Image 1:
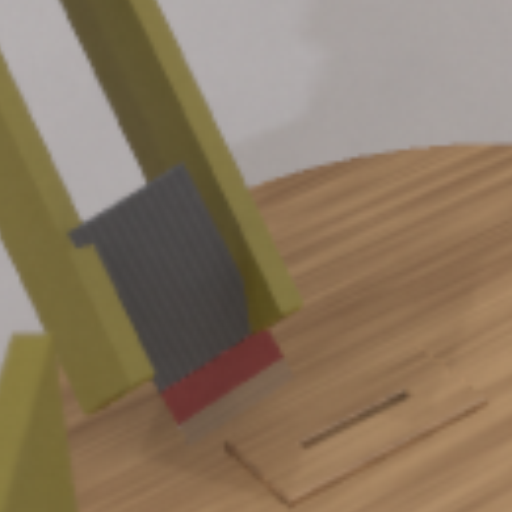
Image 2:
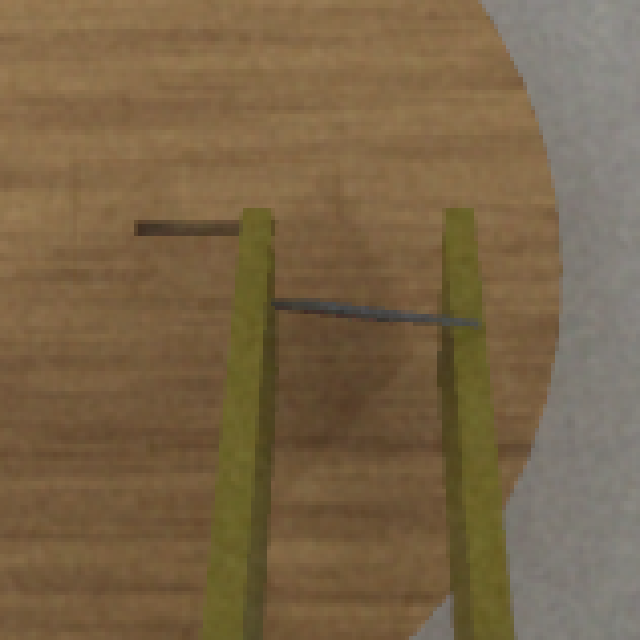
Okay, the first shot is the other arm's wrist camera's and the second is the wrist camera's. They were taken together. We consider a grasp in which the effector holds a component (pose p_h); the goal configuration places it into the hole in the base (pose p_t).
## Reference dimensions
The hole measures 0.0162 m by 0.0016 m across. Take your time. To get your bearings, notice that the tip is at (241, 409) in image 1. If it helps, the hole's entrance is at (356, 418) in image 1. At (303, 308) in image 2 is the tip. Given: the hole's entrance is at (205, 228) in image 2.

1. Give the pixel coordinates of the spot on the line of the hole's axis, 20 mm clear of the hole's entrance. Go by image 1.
(337, 288)

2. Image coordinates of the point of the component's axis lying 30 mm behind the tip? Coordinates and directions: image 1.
(151, 244)

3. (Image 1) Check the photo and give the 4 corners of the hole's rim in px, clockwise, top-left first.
(299, 442), (404, 388), (411, 394), (306, 448)

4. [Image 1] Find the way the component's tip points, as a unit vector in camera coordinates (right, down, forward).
[0.28, 0.73, 0.62]

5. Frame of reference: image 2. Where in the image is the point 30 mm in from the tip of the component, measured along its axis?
(376, 312)

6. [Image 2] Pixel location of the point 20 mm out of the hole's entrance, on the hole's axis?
(187, 224)

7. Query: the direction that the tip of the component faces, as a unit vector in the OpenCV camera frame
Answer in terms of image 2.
[-0.26, 0.13, 0.96]

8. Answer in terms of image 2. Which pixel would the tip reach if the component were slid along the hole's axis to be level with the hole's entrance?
(304, 308)

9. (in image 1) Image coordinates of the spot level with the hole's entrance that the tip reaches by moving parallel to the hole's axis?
(243, 423)

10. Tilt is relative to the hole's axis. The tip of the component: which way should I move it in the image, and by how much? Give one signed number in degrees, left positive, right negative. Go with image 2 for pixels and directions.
-15°

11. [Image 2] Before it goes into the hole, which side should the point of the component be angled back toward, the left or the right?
It should be angled back toward the right.

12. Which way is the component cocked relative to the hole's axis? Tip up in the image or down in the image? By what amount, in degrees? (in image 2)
Down, 1 deg

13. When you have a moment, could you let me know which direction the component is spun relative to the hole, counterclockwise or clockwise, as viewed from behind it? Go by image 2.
Clockwise

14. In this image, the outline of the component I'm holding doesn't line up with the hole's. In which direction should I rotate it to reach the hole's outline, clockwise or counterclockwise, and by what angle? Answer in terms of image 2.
Counterclockwise, 7°.

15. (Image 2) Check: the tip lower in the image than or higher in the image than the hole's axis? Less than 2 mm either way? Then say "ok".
Lower

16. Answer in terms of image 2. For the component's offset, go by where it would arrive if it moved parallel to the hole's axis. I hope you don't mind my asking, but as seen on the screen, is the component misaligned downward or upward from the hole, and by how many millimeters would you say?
Downward, 9.0 mm

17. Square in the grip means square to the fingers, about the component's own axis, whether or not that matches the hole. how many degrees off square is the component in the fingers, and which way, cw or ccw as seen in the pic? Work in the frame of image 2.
7° cw

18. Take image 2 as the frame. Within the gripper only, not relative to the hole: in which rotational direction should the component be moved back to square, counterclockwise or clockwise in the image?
Counterclockwise

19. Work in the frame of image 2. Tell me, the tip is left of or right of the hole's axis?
Right

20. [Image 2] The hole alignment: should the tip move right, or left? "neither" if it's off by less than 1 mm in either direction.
Left

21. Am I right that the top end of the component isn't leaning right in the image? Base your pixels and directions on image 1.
Yes
